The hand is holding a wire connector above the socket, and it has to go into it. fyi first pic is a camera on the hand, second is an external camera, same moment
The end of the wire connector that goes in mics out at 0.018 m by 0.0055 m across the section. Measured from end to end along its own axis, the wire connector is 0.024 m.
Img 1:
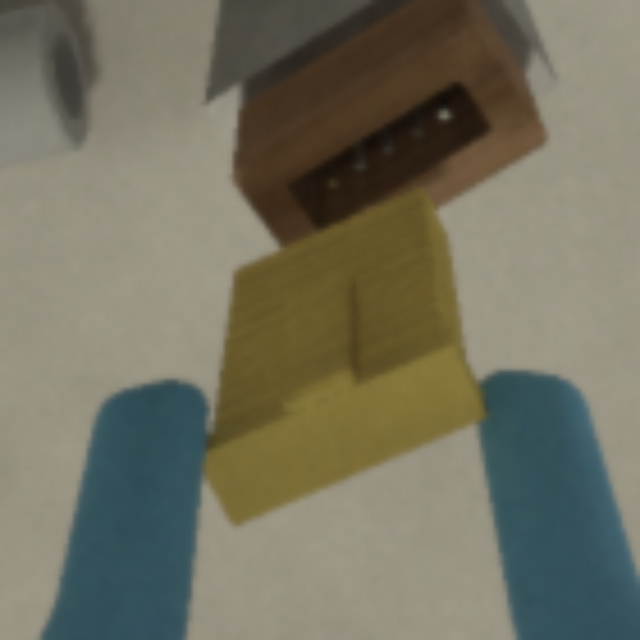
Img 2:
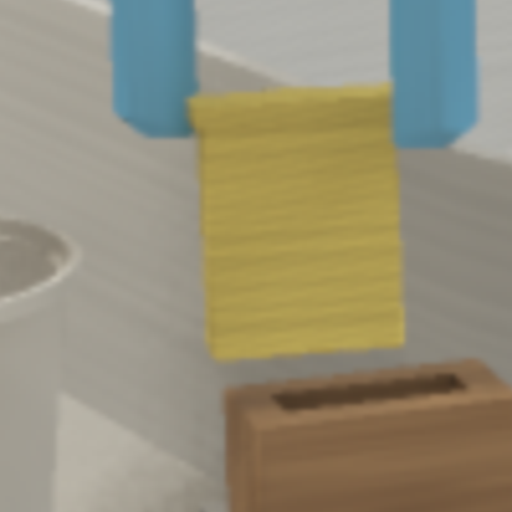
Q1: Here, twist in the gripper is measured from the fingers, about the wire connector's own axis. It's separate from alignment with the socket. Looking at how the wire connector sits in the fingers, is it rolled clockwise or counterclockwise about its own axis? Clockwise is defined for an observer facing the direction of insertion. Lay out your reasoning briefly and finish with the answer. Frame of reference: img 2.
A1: Across its leading end, its midline runs from [209, 355] to [400, 340]
Square in the fingers, that would run from [213, 344] to [398, 350]
So it's rolled about 25° counterclockwise
Final answer: counterclockwise
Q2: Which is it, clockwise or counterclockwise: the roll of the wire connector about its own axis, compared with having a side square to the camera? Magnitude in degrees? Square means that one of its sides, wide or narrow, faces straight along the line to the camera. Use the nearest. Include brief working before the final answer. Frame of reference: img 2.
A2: Across its leading end, its midline runs from [209, 355] to [400, 340]
Square to the camera, that would run from [208, 352] to [402, 343]
So it's rolled about 7° counterclockwise
Final answer: counterclockwise, 7 degrees
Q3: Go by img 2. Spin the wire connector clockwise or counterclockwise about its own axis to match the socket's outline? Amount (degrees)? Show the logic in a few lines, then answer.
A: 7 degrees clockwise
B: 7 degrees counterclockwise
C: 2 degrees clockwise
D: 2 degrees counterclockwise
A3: Across its leading end, its midline runs from [209, 355] to [400, 340]
Matched to the socket, that would run from [211, 358] to [398, 337]
So it's rolled about 7° clockwise
Final answer: B
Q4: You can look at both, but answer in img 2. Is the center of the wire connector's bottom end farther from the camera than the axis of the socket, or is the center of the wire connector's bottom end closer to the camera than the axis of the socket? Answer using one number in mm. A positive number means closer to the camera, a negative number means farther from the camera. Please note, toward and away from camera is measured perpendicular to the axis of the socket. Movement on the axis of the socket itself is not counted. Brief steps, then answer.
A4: Img 2: leading end at [305, 347], socket at [370, 392]
Img 1: leading end at [341, 253], socket at [389, 157]
Let g be the gap along the axis, d the offset away from img 2's camera, and s the offset to the right in img 2
s ≈ -6.0 mm
In img 2 it looks 4.3 mm out along the axis: 0.95 g + 0.3 d = 4.3
In img 1 it looks 7.3 mm out along the axis: 0.48 g - 0.86 d - 0.16 s = 7.3
Solving: g = 5.8 mm, d = -4.1 mm
Final answer: 4.1
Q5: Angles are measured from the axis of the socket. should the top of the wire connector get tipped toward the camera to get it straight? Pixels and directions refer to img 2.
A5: yes
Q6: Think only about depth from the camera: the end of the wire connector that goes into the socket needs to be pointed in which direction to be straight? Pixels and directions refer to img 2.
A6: Away from the camera
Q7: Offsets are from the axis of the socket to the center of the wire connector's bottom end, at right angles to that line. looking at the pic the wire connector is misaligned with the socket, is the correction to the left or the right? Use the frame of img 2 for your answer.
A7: to the right
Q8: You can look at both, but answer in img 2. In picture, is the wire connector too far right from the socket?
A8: No
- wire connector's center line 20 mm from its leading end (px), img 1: [341, 401]
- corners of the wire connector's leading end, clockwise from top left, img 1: [232, 269], [422, 183], [450, 238], [260, 322]
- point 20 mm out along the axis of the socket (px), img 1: [405, 290]
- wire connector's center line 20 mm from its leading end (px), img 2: [296, 137]
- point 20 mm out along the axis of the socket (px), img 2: [364, 187]
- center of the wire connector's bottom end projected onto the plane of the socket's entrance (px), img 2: [307, 407]
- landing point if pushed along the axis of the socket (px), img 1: [339, 217]
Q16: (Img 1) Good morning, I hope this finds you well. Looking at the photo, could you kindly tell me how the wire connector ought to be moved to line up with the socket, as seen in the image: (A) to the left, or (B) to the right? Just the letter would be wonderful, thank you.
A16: B
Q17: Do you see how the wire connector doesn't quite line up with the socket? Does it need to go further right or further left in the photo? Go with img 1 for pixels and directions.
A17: It needs to go further right.
